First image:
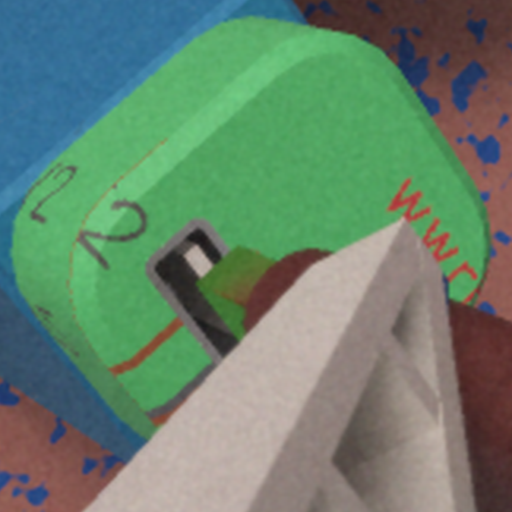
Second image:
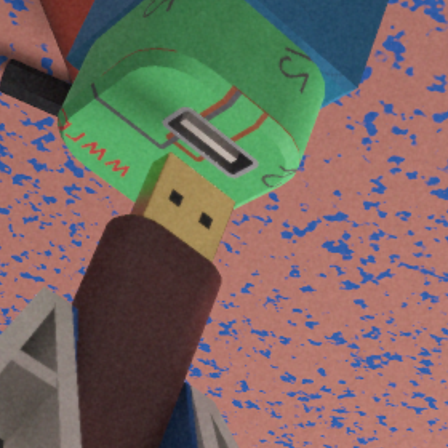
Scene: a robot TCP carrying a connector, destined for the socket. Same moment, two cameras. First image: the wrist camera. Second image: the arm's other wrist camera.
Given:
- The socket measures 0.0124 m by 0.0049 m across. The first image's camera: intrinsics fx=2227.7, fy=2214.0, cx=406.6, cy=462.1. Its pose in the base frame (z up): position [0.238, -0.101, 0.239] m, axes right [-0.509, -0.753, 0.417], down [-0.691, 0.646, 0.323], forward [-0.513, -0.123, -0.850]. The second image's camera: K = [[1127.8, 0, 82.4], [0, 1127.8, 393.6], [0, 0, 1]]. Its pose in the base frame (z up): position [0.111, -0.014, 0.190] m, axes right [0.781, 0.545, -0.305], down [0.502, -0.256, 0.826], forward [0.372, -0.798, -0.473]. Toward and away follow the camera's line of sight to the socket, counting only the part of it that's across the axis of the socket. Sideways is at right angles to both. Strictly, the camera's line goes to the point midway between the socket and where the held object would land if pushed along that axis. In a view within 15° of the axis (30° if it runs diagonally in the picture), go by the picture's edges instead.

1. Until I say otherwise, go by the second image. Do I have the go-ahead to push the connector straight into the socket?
Yes. It's lined up and straight, so push it straight in.
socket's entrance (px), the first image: [220, 305]
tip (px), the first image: [260, 321]
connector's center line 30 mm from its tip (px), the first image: [463, 418]
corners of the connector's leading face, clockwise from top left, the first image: [193, 282], [237, 242], [323, 358], [281, 397]
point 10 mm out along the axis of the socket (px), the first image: [277, 332]
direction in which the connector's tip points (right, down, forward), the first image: [-0.49, -0.26, 0.83]
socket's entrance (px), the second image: [210, 143]
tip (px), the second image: [194, 181]
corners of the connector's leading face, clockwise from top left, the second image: [151, 161], [170, 150], [237, 201], [216, 211]
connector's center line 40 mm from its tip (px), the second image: [90, 435]
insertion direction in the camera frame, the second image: [0.36, -0.85, 0.39]
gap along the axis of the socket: 6.8 mm
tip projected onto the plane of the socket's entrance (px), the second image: [210, 143]
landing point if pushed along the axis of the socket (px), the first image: [222, 303]
